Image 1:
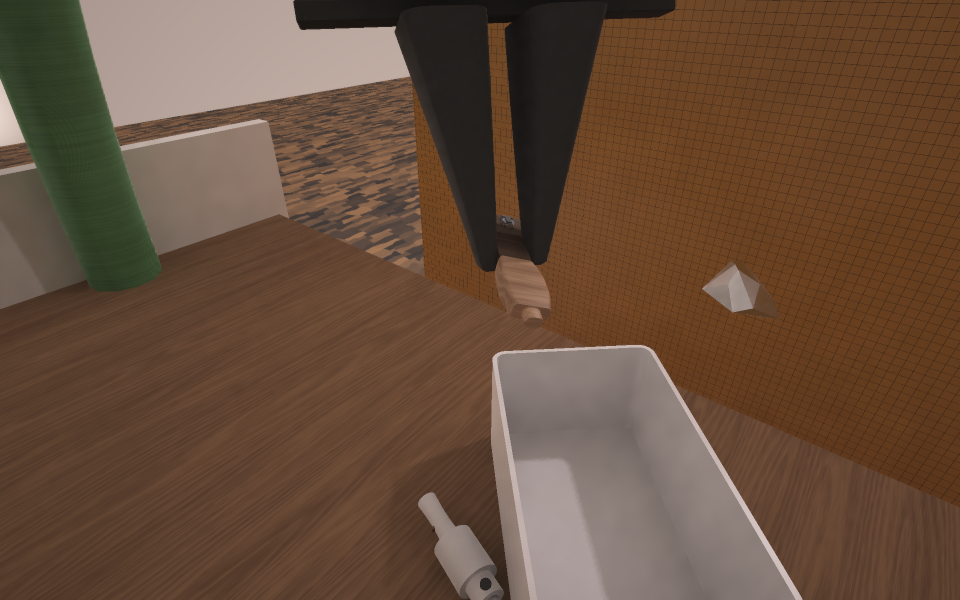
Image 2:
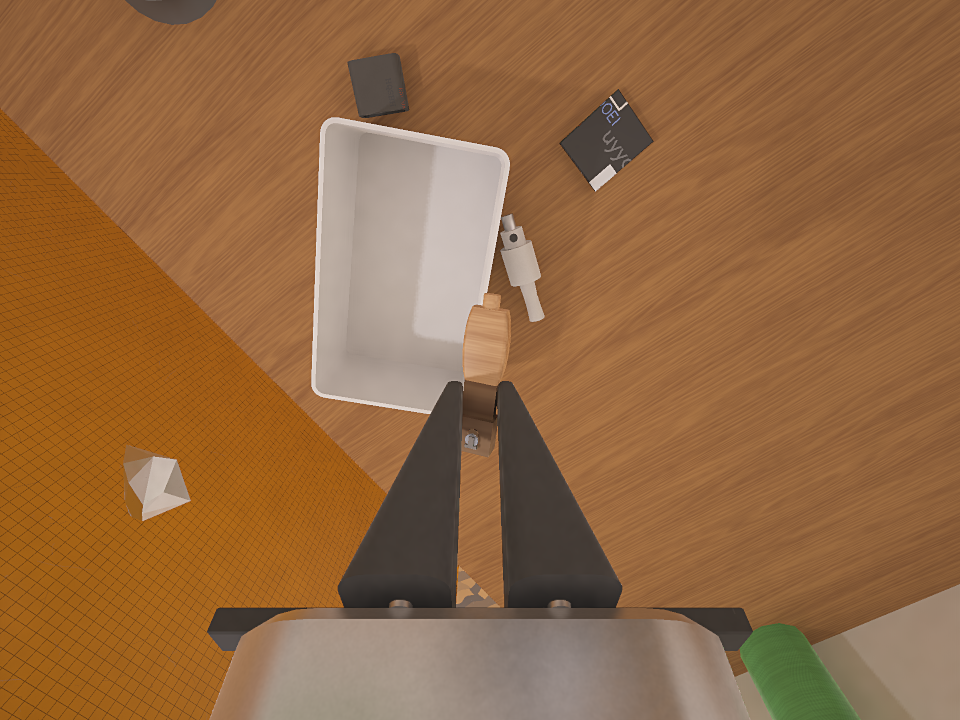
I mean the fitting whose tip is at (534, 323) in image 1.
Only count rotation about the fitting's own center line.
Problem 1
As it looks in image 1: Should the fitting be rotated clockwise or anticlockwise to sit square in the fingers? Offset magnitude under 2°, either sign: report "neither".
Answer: anticlockwise
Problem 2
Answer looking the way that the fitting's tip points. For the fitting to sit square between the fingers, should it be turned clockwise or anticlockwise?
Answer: clockwise
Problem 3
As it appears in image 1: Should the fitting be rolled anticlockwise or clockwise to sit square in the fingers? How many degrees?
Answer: anticlockwise, 17°
